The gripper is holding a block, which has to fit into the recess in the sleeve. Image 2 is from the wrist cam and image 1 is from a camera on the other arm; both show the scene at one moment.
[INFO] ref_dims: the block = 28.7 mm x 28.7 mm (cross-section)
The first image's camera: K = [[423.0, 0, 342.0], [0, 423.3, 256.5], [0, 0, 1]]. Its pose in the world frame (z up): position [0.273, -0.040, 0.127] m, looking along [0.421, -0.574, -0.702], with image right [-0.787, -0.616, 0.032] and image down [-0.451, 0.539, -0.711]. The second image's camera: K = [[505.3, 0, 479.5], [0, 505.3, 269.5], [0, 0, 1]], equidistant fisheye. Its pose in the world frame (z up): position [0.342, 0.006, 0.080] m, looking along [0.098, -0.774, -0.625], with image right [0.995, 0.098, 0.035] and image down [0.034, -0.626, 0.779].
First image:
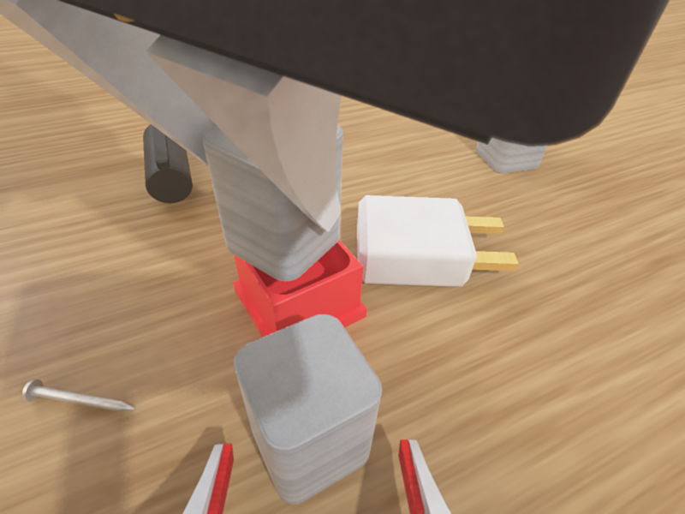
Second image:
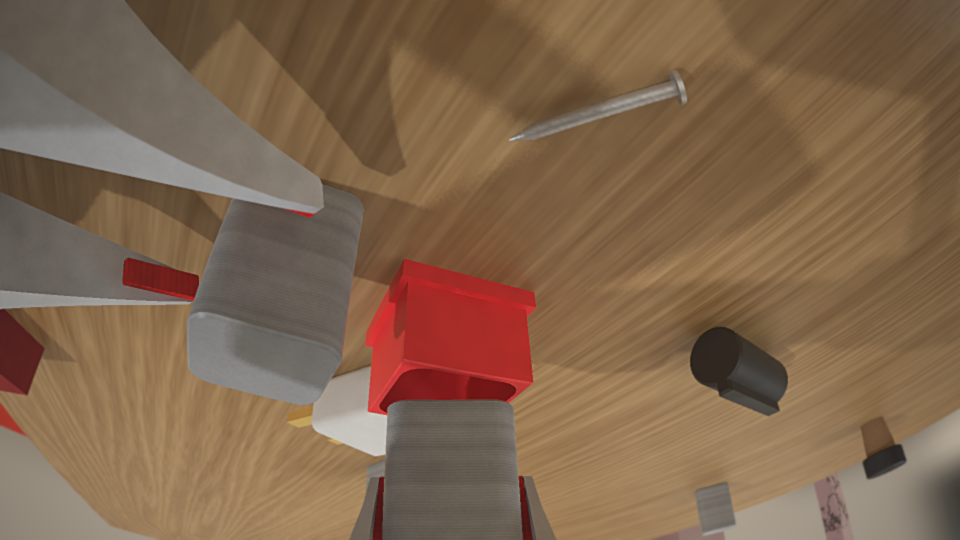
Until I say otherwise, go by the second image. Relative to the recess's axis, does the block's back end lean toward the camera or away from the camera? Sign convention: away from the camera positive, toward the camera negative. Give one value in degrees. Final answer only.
0
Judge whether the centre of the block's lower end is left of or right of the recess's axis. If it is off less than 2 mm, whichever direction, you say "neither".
neither
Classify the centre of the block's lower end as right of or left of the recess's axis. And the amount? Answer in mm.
Right, 1.3 mm
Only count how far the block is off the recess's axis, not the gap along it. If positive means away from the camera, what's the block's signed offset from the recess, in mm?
-3.9 mm
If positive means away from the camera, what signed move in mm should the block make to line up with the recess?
+3.9 mm
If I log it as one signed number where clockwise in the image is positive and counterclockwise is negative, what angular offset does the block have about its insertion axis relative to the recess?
-22°
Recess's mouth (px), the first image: (295, 253)
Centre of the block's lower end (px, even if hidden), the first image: (283, 241)
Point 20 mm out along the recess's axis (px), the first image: (292, 206)
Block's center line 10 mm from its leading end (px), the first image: (281, 217)
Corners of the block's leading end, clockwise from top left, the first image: (222, 246), (279, 204), (342, 235), (288, 285)
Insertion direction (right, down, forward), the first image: [-0.03, 0.71, 0.70]
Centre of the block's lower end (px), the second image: (450, 422)
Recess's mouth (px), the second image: (445, 400)
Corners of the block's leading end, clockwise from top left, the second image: (388, 399), (512, 398), (501, 440), (399, 440)
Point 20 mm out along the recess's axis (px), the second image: (445, 474)
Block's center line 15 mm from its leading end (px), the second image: (451, 481)
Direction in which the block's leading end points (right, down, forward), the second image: [-0.03, -0.78, 0.63]
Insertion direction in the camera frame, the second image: [-0.03, -0.78, 0.63]
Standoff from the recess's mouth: 7.7 mm
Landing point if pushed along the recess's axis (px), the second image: (450, 394)
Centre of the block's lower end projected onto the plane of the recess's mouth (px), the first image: (285, 258)
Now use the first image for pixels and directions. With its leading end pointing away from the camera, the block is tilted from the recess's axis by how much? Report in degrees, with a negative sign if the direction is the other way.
0
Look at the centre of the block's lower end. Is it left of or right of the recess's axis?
Left
